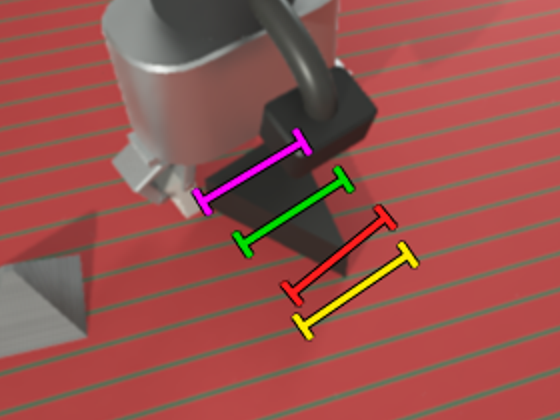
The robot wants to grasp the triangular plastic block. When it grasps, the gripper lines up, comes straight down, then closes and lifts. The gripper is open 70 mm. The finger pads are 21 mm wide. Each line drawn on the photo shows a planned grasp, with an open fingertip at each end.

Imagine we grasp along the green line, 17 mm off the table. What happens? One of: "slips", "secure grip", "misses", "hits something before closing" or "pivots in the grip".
secure grip
